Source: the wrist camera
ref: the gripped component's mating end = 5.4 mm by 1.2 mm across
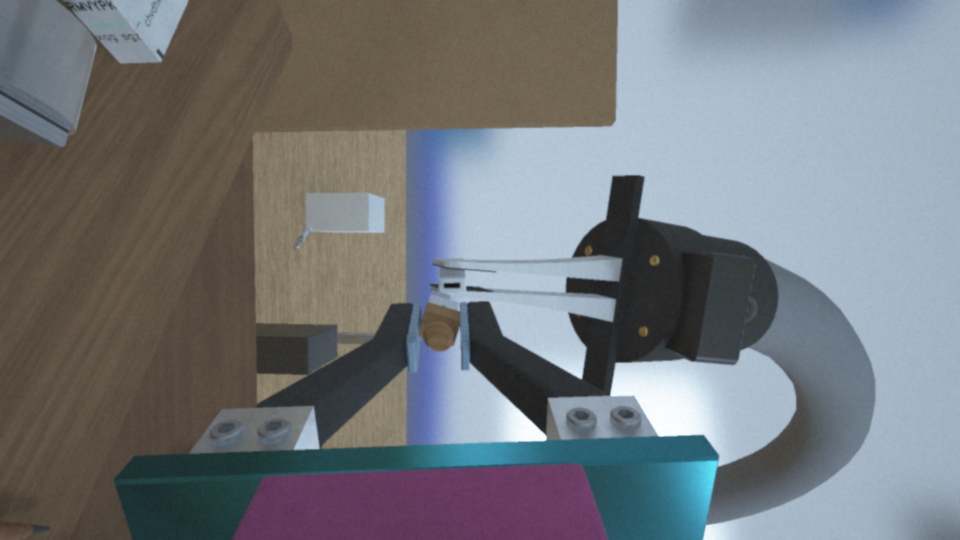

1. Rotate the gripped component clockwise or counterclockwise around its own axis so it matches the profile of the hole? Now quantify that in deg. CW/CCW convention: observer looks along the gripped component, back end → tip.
counterclockwise, 18°

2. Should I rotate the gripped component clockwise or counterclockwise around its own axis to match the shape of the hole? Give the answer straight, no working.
counterclockwise

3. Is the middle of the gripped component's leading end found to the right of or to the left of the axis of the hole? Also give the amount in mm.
left, 3 mm

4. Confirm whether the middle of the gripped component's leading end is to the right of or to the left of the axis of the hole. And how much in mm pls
left, 3 mm

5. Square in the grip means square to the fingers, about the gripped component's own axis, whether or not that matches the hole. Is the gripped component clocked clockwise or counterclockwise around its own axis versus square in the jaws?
clockwise

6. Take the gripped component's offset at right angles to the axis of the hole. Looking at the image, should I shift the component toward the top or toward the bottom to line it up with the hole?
Shift it toward the top of the image.

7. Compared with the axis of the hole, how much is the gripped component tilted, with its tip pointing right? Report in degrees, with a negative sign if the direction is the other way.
0

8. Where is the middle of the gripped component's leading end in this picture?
(443, 294)

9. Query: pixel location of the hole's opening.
(452, 285)

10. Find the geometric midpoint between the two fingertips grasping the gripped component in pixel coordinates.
(440, 316)

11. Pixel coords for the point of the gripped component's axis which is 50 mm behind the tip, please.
(438, 334)

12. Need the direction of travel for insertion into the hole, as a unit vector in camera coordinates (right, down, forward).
[-0.05, -0.17, 0.98]

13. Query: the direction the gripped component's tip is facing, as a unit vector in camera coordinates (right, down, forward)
[-0.05, -0.17, 0.98]

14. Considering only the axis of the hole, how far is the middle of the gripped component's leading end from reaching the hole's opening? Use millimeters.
Can't tell exactly from nearly end-on: probably 0 to 9 mm. A side view would settle it.

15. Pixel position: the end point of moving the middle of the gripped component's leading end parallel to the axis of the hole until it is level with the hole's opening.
(443, 292)
